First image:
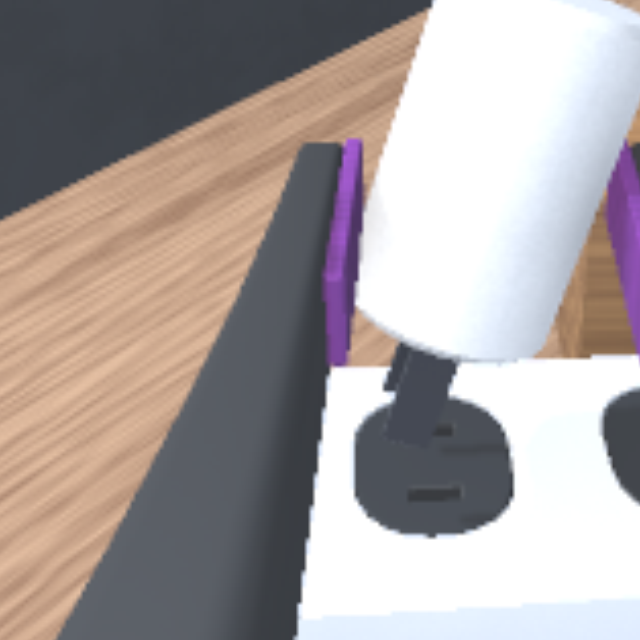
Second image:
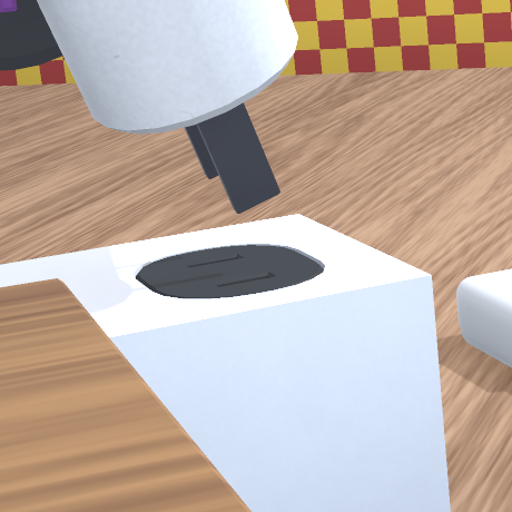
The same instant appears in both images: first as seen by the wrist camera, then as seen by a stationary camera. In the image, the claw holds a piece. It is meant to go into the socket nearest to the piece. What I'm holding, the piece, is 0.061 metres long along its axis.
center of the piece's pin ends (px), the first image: (403, 418)
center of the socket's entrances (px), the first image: (432, 460)
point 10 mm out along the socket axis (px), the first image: (432, 405)
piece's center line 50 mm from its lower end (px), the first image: (528, 75)
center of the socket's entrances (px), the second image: (228, 269)
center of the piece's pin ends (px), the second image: (243, 185)
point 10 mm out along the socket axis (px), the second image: (219, 195)
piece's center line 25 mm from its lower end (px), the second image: (171, 18)
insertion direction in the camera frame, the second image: [0.07, 0.96, 0.28]
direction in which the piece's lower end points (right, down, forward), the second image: [0.27, 0.78, 0.56]
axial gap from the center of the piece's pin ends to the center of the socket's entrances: 10.3 mm
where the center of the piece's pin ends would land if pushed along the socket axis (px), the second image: (251, 260)
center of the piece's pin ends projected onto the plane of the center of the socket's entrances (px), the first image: (404, 474)
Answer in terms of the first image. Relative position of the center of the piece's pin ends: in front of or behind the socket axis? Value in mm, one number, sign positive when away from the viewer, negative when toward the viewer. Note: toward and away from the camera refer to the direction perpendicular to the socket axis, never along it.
-2.7
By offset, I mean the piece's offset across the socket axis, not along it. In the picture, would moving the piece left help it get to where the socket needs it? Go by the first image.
No
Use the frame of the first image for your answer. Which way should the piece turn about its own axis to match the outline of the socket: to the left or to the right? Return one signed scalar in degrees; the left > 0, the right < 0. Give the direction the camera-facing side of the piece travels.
-4
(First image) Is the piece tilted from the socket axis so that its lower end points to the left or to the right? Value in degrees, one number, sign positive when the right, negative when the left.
-19
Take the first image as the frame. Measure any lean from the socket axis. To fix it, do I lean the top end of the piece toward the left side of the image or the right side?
Left side
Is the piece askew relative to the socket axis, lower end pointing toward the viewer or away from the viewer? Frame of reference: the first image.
toward
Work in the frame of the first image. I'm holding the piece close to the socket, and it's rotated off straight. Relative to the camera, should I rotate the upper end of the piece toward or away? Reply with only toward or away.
toward
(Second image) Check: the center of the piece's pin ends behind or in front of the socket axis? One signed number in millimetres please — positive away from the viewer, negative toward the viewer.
3.6
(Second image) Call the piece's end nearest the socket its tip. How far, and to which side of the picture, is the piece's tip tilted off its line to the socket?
15° to the right
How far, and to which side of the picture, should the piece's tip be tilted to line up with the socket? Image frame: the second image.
15° to the left
